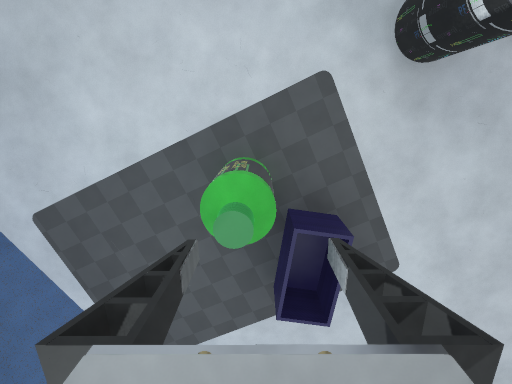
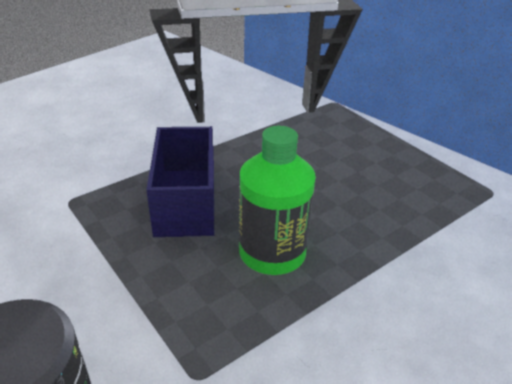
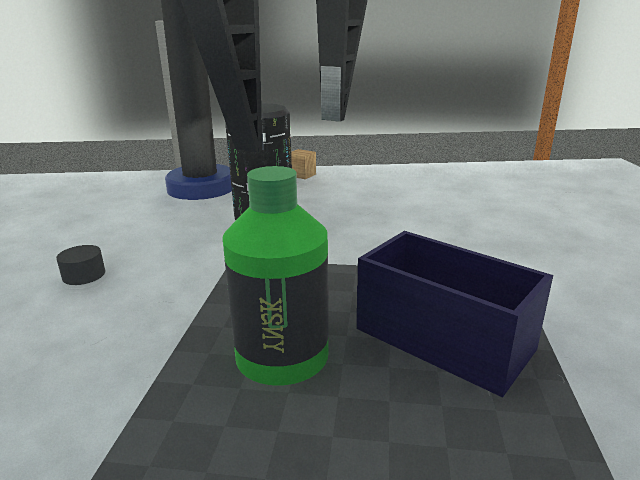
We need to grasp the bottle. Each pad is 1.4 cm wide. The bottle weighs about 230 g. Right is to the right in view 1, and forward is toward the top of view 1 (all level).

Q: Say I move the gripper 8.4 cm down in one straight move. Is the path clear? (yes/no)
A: no

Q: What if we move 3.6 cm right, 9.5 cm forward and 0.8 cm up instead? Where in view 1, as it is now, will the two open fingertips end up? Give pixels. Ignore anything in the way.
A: [257, 80] and [425, 76]

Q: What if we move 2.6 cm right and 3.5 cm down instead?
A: [244, 226] and [351, 225]

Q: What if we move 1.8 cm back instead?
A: [200, 274] and [325, 273]

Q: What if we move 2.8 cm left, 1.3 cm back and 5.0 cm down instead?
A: [180, 233] and [276, 232]
